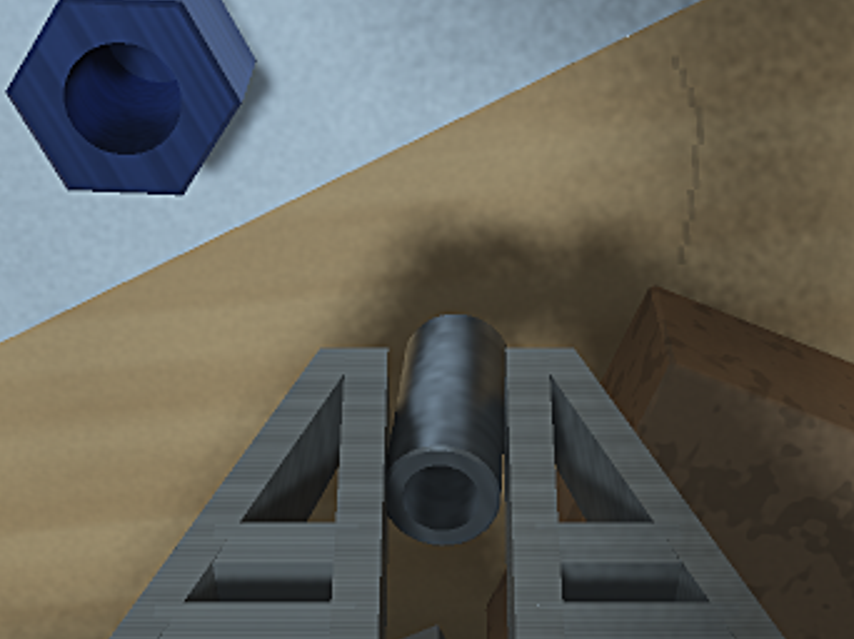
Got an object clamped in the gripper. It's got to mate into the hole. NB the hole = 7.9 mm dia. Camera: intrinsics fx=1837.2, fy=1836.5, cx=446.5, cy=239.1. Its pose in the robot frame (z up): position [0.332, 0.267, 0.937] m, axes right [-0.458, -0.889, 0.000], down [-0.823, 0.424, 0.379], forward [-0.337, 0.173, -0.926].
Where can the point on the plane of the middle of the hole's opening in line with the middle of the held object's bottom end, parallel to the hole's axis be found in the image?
(457, 339)

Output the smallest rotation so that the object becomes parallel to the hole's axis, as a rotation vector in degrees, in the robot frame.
[5, 1, 0]

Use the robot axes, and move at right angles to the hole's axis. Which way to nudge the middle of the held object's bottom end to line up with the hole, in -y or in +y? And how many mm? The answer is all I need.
+y, 12 mm

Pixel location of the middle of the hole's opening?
(122, 99)

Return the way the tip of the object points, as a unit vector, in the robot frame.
[0.02, -0.08, -1.00]

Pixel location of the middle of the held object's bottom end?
(457, 360)

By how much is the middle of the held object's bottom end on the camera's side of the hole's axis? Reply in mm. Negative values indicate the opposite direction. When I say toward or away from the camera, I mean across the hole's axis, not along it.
-12

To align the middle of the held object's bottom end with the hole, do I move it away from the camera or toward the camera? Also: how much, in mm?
toward, 12 mm

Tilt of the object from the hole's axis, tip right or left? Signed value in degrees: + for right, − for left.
2.8

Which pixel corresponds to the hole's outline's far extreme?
(113, 153)

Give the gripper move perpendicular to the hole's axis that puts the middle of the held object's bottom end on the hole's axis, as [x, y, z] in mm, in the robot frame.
[25.9, 11.8, 0.0]

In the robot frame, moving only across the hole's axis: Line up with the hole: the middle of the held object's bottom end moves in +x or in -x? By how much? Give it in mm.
+x, 26 mm

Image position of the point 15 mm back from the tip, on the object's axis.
(442, 480)

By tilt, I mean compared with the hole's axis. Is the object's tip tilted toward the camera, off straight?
Yes.

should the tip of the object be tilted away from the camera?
yes
